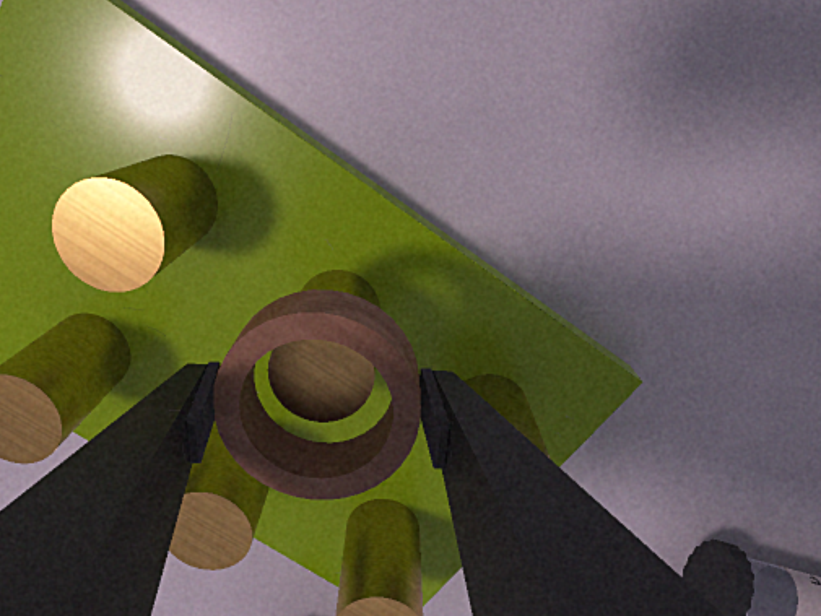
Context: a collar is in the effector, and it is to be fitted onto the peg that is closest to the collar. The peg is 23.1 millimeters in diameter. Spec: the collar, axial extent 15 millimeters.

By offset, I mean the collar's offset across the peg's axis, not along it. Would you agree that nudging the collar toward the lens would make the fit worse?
Yes

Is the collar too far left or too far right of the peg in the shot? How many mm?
Right, 0.9 mm

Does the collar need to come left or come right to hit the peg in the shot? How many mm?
Left, 0.9 mm

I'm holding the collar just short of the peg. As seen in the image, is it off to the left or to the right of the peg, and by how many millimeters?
To the right, 0.9 mm
